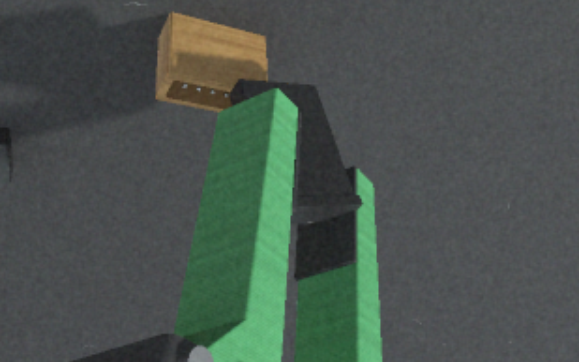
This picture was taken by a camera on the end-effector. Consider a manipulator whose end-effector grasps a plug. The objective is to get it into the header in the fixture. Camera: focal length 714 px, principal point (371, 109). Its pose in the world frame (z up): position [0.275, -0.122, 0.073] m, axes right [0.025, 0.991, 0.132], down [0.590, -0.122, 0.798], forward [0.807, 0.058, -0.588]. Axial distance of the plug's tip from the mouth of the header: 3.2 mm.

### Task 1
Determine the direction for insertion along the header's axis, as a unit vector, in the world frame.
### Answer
[0.00, 0.00, -1.00]
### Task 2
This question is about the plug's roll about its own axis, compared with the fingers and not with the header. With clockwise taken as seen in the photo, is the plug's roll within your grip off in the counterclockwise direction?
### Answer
Yes
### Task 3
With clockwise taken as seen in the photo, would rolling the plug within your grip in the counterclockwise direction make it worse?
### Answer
Yes
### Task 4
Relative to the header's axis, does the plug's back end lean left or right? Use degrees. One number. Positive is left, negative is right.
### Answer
-12
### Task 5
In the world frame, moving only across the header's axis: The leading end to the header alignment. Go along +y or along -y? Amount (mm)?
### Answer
13 mm -y
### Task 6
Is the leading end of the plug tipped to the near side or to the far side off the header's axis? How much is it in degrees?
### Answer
3° to the near side
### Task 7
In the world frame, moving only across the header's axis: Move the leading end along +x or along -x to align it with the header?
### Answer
+x
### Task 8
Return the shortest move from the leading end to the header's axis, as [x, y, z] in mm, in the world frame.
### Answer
[4.4, -13.2, 0.0]
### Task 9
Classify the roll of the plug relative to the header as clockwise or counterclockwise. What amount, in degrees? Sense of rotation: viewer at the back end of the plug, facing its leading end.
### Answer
2° clockwise
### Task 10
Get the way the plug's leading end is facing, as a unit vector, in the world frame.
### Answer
[-0.09, -0.19, -0.98]
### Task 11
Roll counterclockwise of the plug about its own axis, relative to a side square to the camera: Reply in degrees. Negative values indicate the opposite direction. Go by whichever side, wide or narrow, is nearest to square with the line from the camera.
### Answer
-36
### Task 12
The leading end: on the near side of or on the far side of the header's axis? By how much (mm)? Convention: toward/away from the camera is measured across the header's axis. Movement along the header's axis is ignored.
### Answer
6 mm to the near side
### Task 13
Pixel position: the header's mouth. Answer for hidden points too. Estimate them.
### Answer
(212, 97)
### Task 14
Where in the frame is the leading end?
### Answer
(273, 89)
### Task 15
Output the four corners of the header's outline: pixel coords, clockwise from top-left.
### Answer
(173, 79), (259, 98), (248, 114), (164, 97)
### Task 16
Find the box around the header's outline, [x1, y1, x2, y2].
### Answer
[164, 79, 259, 114]
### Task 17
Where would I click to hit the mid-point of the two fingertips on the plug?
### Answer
(300, 151)
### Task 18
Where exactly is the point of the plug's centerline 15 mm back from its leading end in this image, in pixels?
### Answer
(292, 150)
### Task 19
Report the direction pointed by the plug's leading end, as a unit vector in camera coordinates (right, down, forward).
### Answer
[-0.32, -0.81, 0.49]
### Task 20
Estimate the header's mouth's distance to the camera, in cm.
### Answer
15.5 cm
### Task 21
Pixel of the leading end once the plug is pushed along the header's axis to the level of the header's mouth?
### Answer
(272, 77)
